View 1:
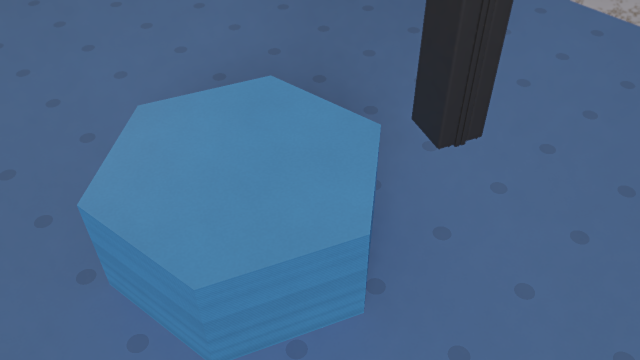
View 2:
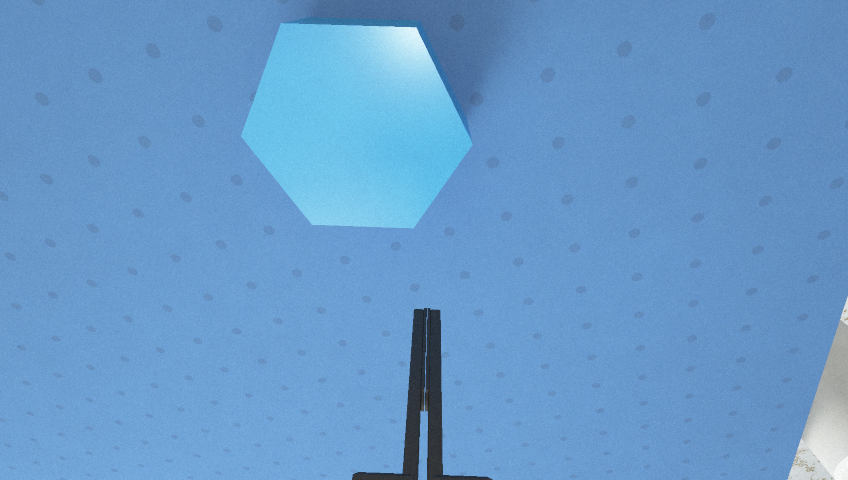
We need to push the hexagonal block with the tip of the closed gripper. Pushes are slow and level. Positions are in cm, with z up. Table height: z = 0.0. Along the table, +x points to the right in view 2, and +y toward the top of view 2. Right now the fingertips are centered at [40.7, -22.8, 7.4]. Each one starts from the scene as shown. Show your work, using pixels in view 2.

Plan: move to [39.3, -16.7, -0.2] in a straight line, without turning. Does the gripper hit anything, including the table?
Path of the gripper's tip: [427, 317] to [398, 94]
Height above the table: 7.4 cm to -0.2 cm
After 5.2 cm, a finger hits the hexagonal block at [411, 177].
Answer: Yes.

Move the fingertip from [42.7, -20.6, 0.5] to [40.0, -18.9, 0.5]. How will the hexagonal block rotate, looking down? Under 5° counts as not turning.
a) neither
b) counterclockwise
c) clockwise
Center of mass: [363, 126]
Path: [471, 181] to [413, 146]
The line of the push goes through the center of mass.
That leaves almost no lever to turn it.
Answer: a
